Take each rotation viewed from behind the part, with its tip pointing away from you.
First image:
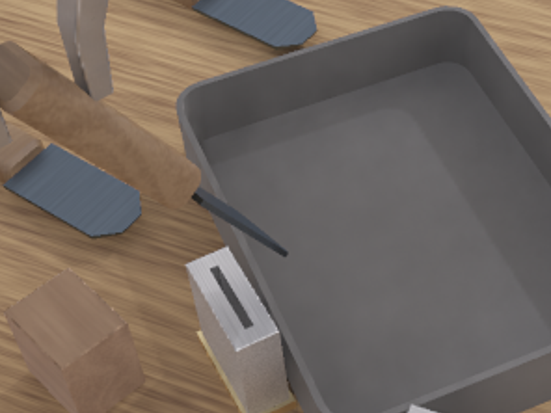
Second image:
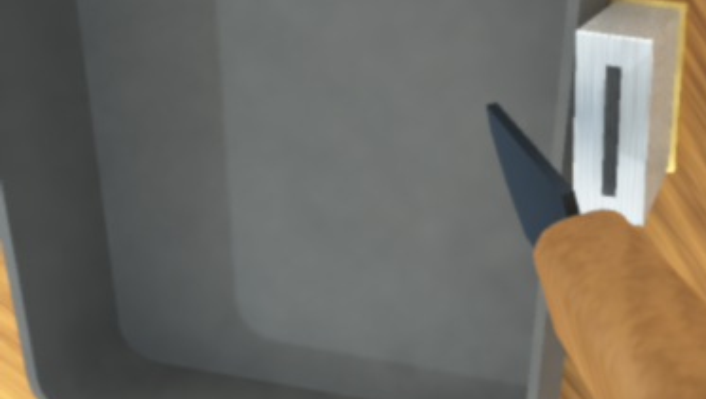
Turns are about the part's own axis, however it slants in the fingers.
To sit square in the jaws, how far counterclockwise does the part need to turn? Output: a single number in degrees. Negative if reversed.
-6
